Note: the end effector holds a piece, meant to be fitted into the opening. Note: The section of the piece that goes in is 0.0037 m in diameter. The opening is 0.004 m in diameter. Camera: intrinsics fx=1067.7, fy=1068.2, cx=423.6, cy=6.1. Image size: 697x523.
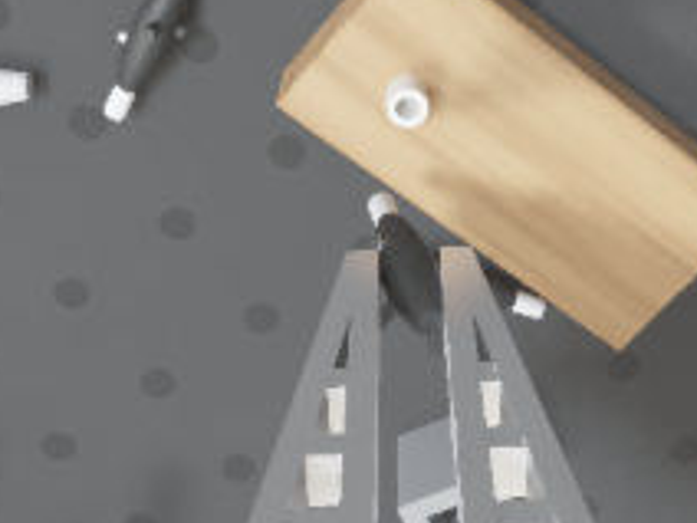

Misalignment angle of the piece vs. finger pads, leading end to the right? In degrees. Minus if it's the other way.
-12

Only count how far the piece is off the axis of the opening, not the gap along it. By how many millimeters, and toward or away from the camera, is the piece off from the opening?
9.5 mm away from the camera.

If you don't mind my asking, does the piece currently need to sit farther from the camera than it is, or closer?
closer

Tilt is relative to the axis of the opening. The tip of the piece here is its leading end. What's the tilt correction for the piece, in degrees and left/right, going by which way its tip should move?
12° right

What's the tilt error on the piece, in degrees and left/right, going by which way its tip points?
12° left

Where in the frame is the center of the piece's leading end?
[380, 203]

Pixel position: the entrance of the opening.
[407, 108]

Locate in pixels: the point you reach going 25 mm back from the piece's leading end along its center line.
[421, 306]

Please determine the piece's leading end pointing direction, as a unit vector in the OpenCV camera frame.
[-0.24, -0.36, 0.90]

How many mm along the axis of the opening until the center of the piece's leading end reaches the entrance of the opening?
12.8 mm

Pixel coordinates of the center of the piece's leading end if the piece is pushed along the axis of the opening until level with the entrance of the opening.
[381, 163]

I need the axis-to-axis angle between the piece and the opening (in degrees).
13°
